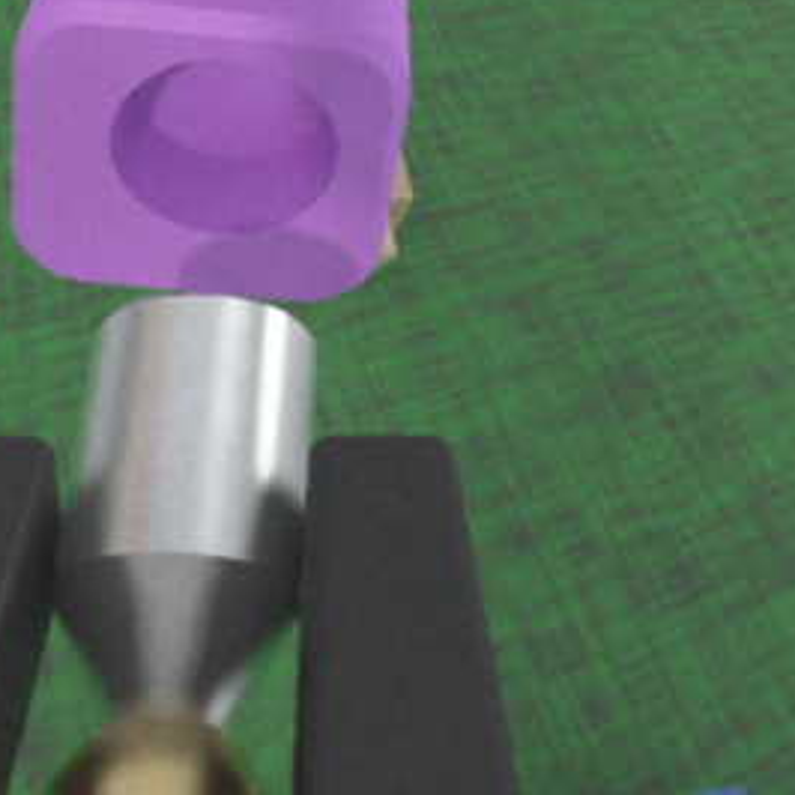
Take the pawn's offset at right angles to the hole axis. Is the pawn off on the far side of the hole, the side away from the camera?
Yes

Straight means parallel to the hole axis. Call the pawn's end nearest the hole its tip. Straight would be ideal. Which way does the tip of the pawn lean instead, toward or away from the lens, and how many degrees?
Toward the lens, 13°

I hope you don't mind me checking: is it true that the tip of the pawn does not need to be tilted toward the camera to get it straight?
Yes

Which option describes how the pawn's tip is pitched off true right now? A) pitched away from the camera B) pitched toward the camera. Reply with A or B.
B

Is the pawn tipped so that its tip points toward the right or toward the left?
Its tip points toward the left.

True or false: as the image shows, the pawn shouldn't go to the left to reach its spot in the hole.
False

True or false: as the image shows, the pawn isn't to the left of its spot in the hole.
True
